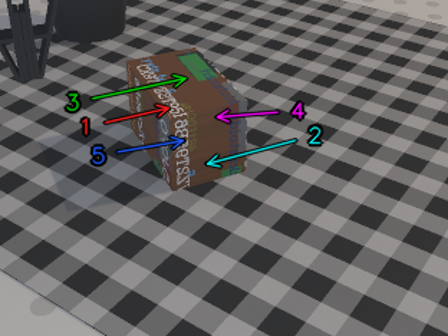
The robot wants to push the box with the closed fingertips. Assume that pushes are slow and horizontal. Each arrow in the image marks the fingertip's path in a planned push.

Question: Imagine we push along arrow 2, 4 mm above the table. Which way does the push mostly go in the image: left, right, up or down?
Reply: left

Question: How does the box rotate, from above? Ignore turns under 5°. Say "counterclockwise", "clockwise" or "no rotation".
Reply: clockwise
